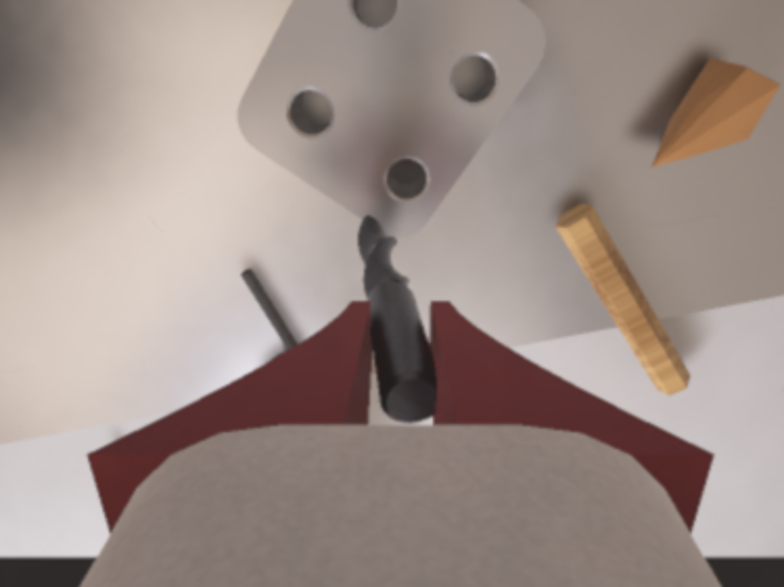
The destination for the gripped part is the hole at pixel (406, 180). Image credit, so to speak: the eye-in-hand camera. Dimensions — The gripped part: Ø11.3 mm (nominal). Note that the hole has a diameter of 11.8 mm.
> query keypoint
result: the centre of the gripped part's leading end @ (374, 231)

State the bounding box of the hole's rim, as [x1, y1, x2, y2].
[386, 159, 427, 200]
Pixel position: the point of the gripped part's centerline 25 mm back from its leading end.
(381, 262)
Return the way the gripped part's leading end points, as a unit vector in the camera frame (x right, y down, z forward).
[-0.11, -0.49, 0.86]
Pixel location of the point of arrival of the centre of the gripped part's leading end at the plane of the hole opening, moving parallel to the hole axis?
(375, 227)
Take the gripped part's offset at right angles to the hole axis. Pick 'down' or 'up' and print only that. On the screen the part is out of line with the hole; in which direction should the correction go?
up
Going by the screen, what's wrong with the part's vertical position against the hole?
It's low
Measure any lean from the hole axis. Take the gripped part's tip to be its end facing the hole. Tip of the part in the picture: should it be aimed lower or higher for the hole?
lower
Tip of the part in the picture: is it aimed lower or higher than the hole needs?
higher
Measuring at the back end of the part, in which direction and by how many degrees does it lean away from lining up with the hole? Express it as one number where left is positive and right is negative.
-6.3°
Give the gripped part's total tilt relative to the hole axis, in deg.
6.8
